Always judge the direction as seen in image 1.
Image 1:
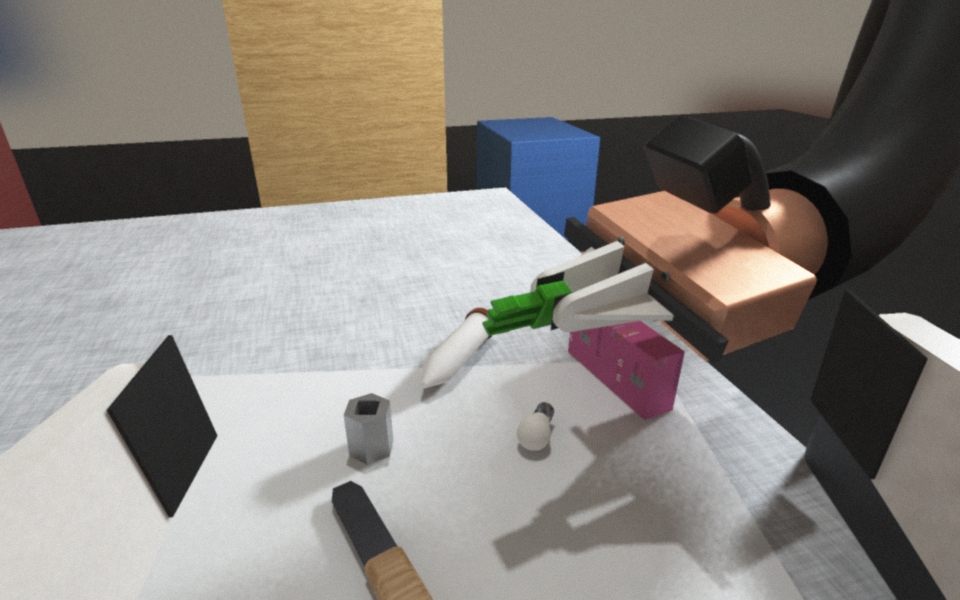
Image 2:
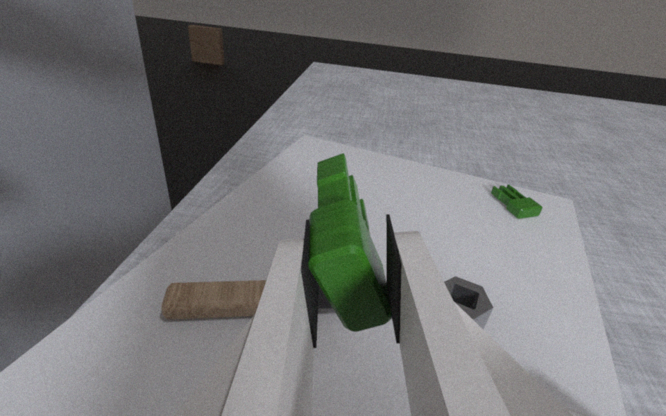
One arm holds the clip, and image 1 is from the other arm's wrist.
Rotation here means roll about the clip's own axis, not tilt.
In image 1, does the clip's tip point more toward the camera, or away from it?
toward
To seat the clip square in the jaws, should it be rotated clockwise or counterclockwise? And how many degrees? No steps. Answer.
17° counterclockwise
